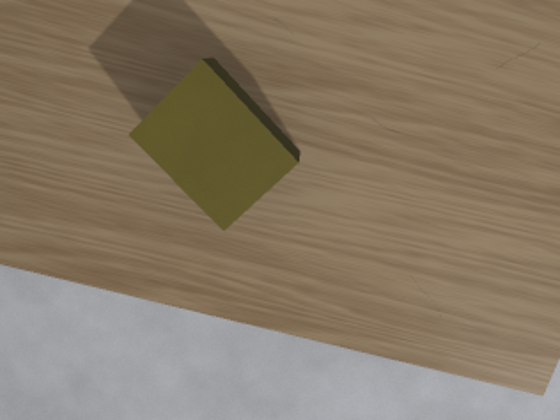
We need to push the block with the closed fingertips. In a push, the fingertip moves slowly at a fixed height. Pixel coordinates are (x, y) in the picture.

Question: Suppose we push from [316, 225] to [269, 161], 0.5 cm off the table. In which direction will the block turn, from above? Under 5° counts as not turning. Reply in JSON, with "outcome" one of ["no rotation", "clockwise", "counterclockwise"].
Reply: {"outcome": "counterclockwise"}

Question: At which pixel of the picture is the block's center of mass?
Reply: [218, 143]

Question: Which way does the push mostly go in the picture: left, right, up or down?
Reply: up
